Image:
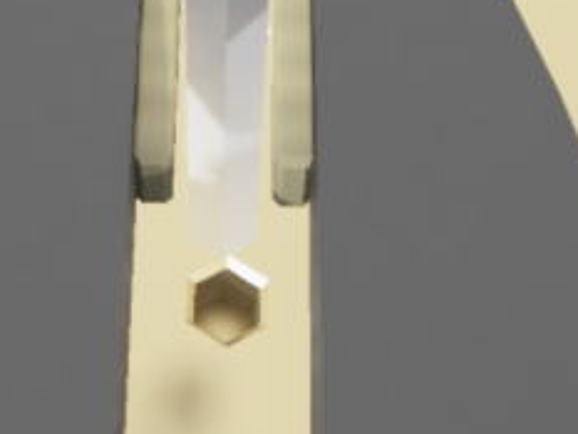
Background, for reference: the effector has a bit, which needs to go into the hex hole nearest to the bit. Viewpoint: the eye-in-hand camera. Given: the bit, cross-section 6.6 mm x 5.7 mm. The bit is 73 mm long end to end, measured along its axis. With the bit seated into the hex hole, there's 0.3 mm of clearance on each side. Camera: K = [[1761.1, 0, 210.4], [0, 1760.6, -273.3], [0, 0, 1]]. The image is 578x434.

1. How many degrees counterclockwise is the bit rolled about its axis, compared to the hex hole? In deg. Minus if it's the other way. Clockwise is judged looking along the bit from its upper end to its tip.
1

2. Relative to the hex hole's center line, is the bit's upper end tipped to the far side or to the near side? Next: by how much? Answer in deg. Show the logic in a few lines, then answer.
If it were straight, the bit would be seen about 25° from end-on
It's seen about 23° from end-on
Its upper end leans 25 - 23 = 2° to the near side, so its tip points to the far side
Final answer: Near side, 2°

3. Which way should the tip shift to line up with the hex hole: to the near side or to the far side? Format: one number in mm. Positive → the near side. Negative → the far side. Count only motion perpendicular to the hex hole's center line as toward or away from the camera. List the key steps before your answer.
Tip at [223, 222], hex hole at [227, 301]
Gap along the axis ≈ 21.3 mm
Pushed straight in, it lands at [204, 316]
Its miss has a component of 20.6 px to the near side
Scale that way ≈ 10.2 px/mm
Offset = 20.6 / 10.2 = 2.0 mm
Final answer: -2.0

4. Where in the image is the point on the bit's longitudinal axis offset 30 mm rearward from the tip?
[226, 54]

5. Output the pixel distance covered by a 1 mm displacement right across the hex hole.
10.5

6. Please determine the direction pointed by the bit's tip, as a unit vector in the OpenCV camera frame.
[0.00, 0.63, 0.78]

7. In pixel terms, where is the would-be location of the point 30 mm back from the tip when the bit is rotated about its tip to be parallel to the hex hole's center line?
[259, 48]
